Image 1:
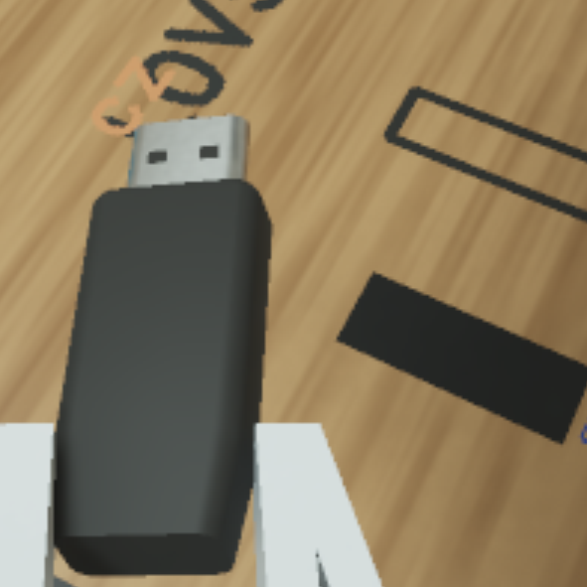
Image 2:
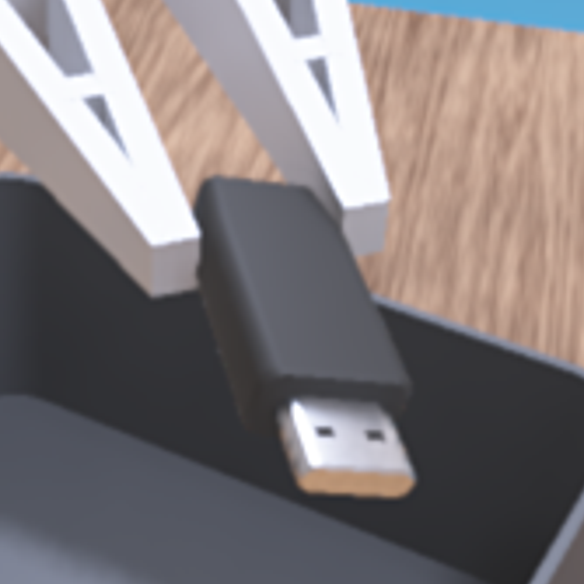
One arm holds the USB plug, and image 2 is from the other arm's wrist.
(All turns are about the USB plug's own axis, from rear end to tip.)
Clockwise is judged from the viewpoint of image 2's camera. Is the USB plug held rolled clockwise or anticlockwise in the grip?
clockwise

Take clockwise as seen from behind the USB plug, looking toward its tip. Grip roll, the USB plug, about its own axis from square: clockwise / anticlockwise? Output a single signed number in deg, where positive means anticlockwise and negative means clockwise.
16

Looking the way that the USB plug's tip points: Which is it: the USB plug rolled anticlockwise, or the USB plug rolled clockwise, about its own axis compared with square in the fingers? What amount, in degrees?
anticlockwise, 16°

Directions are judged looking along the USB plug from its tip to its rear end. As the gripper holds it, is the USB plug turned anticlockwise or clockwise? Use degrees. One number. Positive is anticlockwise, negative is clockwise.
-16
